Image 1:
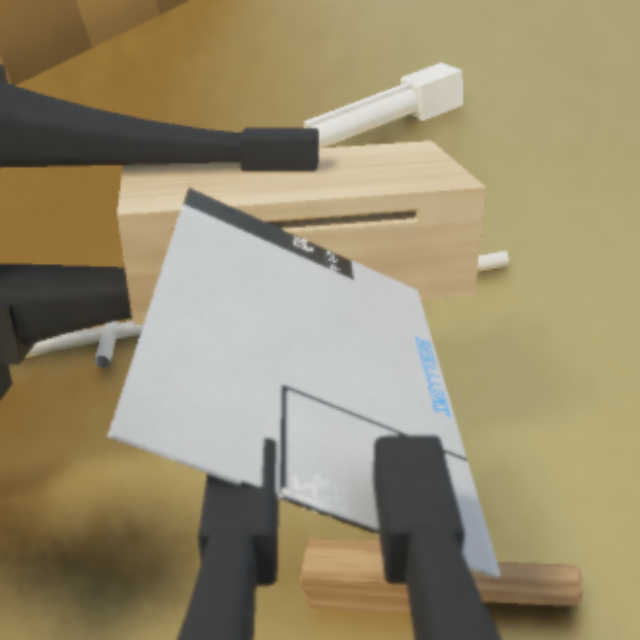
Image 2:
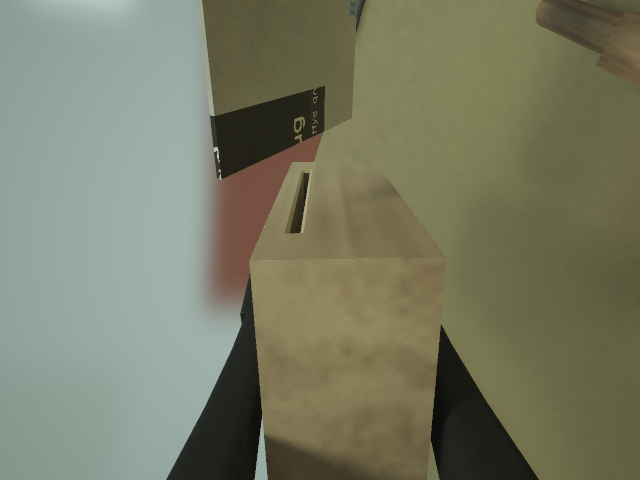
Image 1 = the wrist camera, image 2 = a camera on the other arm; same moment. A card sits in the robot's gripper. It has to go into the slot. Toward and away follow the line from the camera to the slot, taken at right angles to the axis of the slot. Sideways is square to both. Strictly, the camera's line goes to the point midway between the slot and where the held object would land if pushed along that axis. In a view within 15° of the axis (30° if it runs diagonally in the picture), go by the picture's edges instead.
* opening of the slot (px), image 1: [297, 224]
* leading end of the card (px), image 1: [306, 241]
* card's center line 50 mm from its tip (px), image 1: [310, 362]
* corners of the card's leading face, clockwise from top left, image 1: [195, 189], [411, 287], [409, 290], [193, 193]
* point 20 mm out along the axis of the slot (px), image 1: [312, 257]
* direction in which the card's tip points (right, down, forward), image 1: [0.01, -0.56, 0.83]
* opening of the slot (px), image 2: [302, 192]
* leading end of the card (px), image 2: [300, 142]
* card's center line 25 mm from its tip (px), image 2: [298, 9]
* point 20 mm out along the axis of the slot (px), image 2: [298, 98]
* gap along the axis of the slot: 11.1 mm
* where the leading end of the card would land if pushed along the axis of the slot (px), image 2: [302, 192]
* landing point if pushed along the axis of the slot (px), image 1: [298, 224]
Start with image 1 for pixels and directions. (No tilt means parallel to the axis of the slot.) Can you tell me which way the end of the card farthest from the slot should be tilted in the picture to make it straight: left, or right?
Right
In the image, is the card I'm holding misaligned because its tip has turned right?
Yes
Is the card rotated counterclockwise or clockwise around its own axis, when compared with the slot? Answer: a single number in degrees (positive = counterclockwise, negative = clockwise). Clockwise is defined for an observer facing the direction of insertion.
-27
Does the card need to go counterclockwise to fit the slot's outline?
Yes
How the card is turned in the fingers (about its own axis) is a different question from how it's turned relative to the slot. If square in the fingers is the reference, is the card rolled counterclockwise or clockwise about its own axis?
clockwise
